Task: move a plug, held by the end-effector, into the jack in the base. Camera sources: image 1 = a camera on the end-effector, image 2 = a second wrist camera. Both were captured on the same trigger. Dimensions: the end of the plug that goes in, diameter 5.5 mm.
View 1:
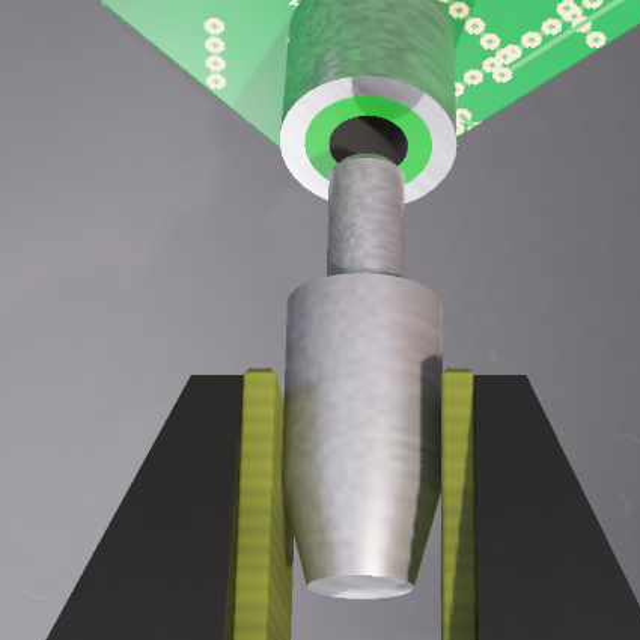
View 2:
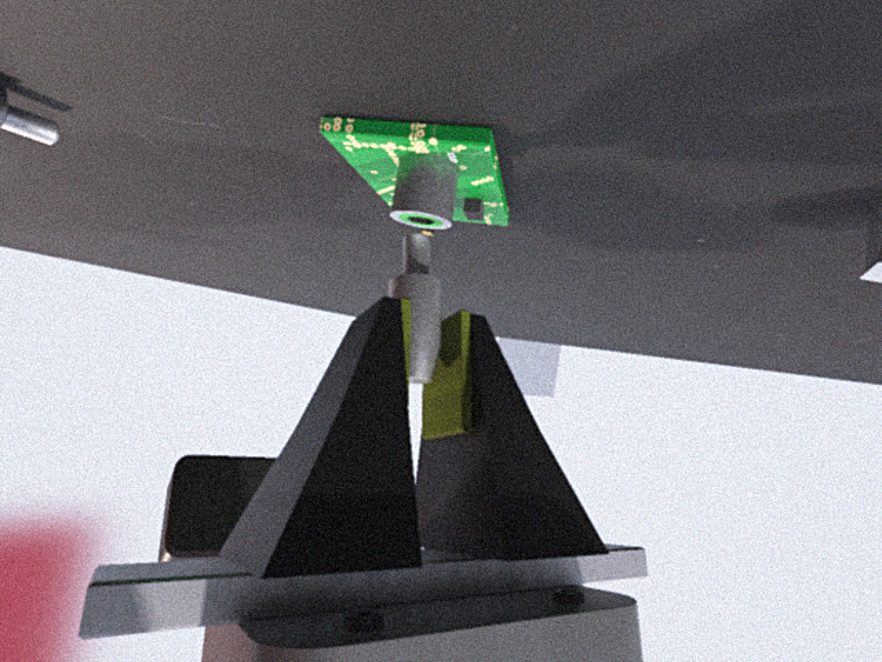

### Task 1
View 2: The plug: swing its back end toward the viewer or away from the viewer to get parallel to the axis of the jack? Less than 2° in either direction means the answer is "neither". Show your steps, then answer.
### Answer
If it were straight, the plug would be seen about 78° from end-on
It's seen about 62° from end-on
Its back end leans 78 - 62 = 16° toward the viewer, so its tip points away from the viewer
Answer: Away
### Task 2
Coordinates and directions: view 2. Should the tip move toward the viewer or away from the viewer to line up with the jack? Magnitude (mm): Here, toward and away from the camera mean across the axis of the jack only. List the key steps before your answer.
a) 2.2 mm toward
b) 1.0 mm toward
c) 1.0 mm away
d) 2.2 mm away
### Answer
View 2: tip at (416, 236), jack at (420, 220)
View 1: tip at (366, 166), jack at (368, 145)
Let g be the gap along the axis, d the offset away from view 2's camera, and s the offset to the right in view 2
s ≈ -0.4 mm
In view 2 it looks 3.5 mm out along the axis: 0.97 g + 0.24 d = 3.5
In view 1 it looks 1.5 mm out along the axis: 0.68 g - 0.65 d + 0.34 s = 1.5
Solving: g = 3.4 mm, d = 1.0 mm
Answer: b
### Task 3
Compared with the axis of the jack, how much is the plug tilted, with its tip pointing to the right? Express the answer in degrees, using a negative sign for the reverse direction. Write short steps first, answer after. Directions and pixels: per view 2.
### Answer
Tip at (416, 236)
30 mm back along its center line: (413, 374)
If it were straight, that would be at (393, 375)
The difference has a component of 19.0 px to the right
At about 4.93 px/mm, that's 19.0 / 4.93 = 3.9 mm
Its back end leans asin(3.9 / 30) = 7° that way, so its tip points to the left
Answer: -7
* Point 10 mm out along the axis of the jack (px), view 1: (365, 243)
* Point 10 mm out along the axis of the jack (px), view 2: (413, 266)
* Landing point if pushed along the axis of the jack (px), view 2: (418, 221)
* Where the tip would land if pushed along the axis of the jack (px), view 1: (367, 134)
